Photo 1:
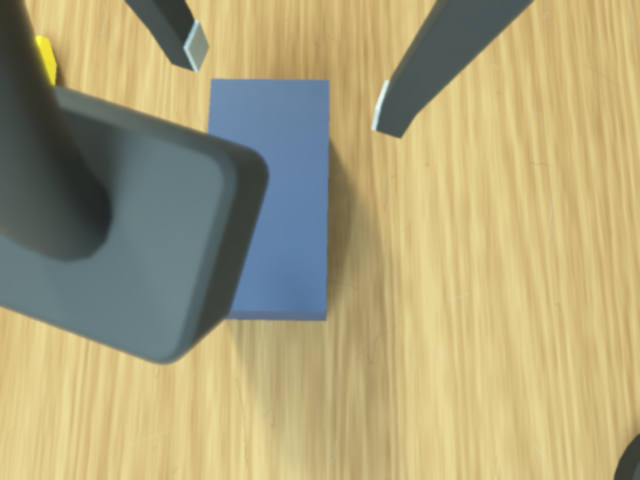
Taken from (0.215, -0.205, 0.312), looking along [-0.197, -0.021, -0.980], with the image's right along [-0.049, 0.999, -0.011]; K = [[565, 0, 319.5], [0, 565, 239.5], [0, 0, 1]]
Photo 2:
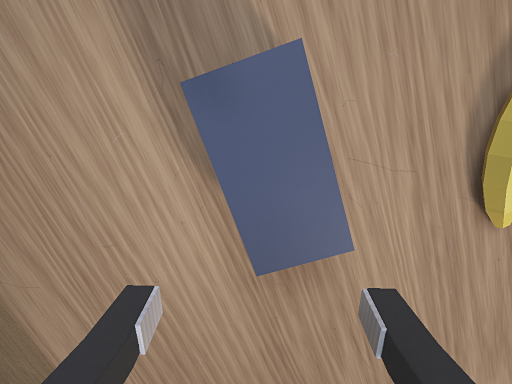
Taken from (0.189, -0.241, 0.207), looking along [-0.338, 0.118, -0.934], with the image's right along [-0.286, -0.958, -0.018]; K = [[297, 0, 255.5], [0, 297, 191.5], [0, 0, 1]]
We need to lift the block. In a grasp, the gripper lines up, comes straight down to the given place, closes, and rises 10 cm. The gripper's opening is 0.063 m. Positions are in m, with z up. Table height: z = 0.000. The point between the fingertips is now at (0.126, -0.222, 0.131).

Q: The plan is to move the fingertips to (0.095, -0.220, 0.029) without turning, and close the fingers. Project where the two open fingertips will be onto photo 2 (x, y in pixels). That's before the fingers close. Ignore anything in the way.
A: (224, 230) and (317, 231)

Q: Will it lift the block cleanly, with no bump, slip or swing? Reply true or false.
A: false

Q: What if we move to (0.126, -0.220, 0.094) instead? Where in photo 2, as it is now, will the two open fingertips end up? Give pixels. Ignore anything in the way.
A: (184, 240) and (329, 242)

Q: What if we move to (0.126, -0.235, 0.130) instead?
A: (199, 286) and (400, 288)

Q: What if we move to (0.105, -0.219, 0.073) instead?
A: (206, 254) and (326, 255)
